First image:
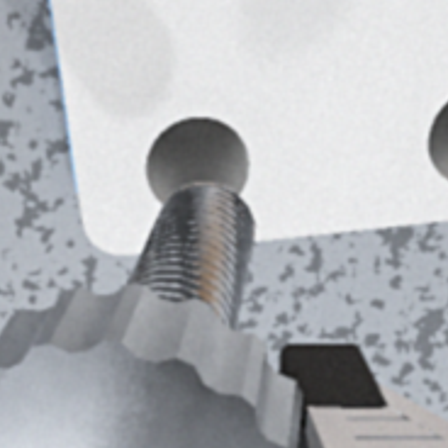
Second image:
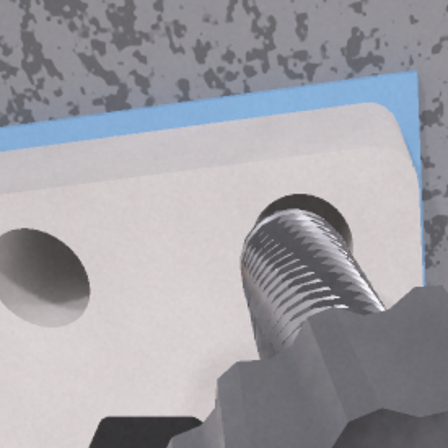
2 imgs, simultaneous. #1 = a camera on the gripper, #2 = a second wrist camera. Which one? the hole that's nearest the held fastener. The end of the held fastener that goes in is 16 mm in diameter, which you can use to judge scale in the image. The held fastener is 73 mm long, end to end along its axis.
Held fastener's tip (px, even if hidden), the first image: (206, 229)
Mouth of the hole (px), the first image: (197, 168)
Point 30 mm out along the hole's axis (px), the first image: (210, 240)
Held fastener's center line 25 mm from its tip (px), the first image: (182, 299)
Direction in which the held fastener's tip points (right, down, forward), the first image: [0.20, -0.51, 0.84]
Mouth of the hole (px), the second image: (302, 248)
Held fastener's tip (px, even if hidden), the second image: (293, 263)
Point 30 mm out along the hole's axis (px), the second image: (291, 320)
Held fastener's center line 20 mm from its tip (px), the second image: (315, 317)
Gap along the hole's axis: 17.7 mm
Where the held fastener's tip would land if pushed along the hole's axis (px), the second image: (298, 227)
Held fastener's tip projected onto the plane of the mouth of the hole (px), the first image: (199, 187)
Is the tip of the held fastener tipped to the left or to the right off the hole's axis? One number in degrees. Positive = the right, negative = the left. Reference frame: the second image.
-11
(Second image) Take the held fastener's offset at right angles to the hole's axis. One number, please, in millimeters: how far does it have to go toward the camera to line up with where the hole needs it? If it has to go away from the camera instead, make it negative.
-3.3 mm
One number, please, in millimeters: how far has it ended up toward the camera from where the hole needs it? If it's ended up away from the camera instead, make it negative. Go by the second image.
+3.3 mm
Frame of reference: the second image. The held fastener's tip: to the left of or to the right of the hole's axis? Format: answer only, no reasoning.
Left
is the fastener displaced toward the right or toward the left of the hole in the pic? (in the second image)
toward the left
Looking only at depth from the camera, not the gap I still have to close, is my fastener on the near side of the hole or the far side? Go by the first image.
It's on the far side.
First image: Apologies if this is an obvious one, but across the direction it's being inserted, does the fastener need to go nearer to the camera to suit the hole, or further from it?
nearer
